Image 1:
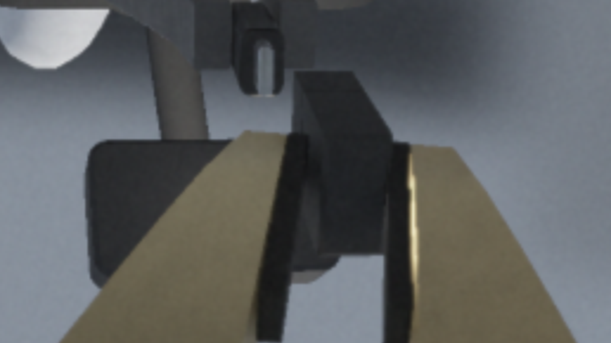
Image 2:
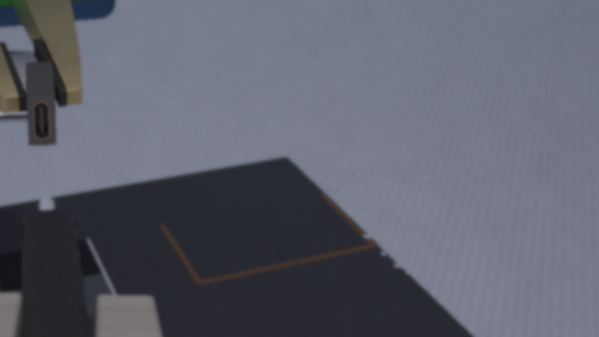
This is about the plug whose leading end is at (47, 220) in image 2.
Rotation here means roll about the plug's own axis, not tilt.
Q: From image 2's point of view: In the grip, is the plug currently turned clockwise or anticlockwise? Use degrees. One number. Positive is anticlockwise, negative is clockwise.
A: 0
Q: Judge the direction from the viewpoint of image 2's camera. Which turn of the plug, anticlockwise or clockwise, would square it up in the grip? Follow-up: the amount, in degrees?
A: 0 degrees
